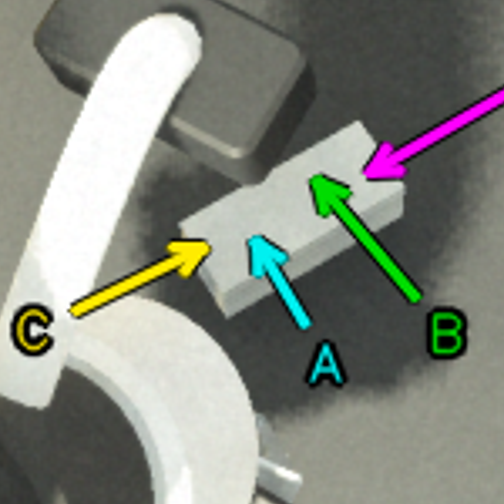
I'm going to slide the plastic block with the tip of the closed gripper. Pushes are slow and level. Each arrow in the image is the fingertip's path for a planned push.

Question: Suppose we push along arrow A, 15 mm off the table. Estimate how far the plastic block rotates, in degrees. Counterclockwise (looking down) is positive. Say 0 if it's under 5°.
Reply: -35
